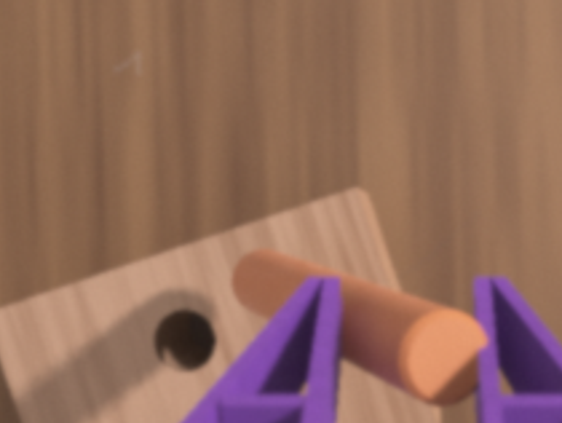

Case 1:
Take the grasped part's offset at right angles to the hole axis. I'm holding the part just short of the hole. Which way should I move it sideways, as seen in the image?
Left.

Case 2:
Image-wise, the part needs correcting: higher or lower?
Lower

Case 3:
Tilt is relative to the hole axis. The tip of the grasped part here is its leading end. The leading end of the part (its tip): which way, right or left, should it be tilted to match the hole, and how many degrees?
Right, 21°

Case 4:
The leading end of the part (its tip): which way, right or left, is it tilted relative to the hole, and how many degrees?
Left, 21°

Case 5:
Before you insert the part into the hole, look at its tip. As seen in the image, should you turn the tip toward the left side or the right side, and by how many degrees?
The right side, 21 degrees

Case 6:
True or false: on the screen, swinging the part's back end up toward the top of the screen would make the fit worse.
False
